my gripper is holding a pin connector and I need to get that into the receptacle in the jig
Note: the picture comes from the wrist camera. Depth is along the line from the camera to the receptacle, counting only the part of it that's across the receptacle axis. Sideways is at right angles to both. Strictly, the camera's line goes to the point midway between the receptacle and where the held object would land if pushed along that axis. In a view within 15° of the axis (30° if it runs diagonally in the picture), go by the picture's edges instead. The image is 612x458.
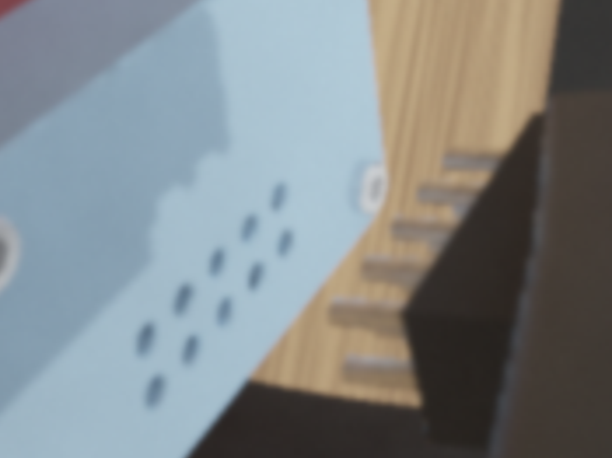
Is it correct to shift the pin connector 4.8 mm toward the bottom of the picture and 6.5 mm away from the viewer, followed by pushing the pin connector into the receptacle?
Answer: No. Tilt the pin connector's rear end 4.6 degrees toward the bottom of the picture and 3.8 degrees away from the viewer, pivoting on its leading end. Then make that move, and guide it straight in.
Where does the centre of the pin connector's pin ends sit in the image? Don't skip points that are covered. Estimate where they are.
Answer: [401, 255]
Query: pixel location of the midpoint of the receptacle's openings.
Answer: [222, 287]
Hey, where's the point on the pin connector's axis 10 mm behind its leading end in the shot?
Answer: [513, 262]
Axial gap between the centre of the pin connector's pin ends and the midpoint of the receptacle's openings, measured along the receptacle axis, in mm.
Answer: 19.3 mm
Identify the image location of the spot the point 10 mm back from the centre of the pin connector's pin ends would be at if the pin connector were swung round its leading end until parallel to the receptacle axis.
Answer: [514, 274]
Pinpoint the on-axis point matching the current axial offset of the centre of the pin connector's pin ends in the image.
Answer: [419, 322]
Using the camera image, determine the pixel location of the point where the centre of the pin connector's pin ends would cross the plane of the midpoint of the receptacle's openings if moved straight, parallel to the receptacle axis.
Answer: [198, 222]
